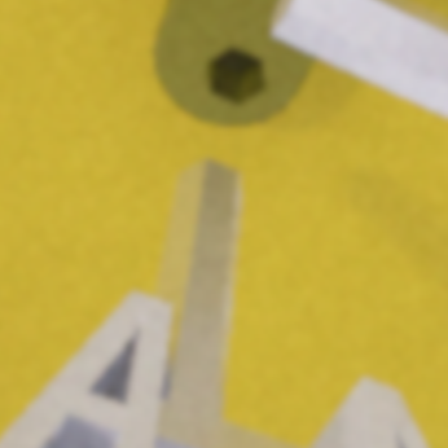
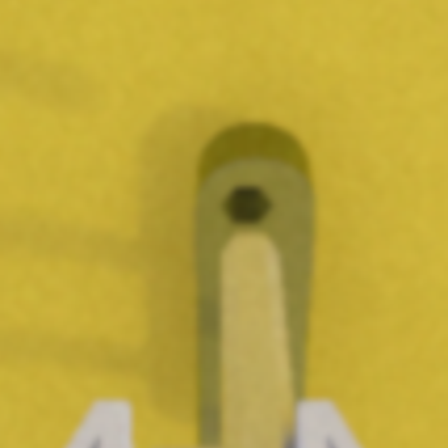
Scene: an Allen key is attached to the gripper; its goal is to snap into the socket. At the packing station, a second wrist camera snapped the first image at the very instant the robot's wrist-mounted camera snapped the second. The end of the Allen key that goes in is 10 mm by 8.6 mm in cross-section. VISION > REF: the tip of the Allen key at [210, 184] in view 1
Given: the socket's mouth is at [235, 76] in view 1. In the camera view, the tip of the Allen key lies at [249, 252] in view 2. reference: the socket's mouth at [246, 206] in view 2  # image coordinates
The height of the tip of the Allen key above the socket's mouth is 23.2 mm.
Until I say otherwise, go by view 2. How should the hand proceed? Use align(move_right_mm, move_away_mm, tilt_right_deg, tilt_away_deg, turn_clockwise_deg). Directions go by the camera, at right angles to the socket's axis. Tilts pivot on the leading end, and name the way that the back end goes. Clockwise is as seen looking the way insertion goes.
align(0.0, 6.4, 0, 0, 0)
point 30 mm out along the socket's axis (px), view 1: [223, 175]
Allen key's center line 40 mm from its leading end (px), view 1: [183, 377]
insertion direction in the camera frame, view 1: [0.02, -0.58, 0.82]
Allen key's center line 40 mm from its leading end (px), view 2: [260, 435]
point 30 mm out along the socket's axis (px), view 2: [252, 306]
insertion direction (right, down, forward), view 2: [0.00, -0.46, 0.89]
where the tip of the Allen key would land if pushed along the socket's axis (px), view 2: [245, 179]
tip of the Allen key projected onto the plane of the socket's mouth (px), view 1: [221, 108]

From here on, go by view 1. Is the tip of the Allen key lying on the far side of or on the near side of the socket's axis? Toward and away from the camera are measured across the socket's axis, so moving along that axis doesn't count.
far side

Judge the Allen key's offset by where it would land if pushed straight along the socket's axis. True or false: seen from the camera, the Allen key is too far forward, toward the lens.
False
